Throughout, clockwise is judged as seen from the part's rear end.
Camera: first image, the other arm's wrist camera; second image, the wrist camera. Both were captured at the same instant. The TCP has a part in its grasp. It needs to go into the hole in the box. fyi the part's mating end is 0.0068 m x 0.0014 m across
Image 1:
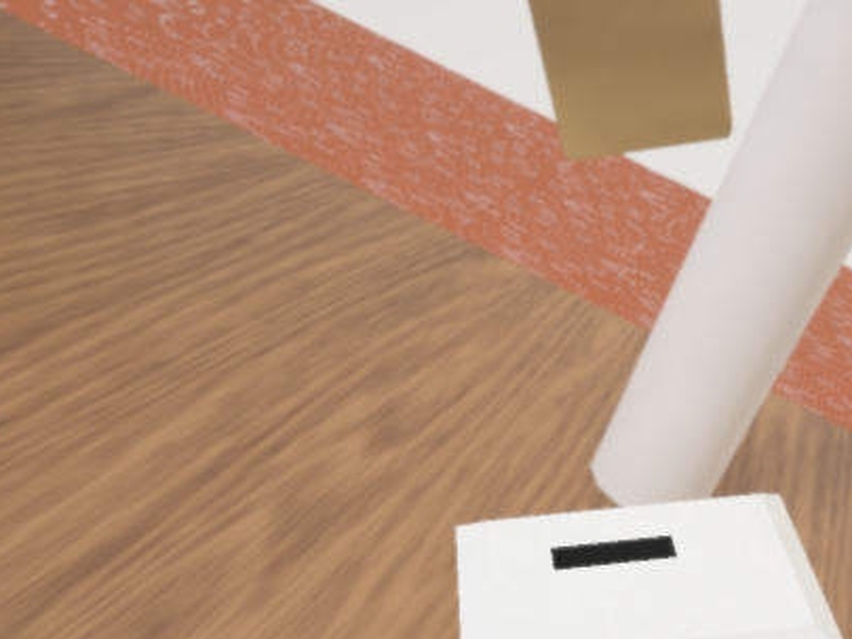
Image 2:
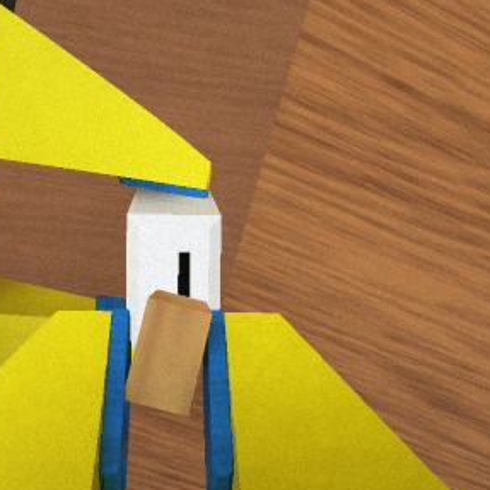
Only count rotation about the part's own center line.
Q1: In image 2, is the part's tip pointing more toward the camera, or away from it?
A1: away
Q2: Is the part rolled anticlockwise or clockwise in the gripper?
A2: clockwise
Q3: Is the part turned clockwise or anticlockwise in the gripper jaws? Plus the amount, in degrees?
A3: clockwise, 14°
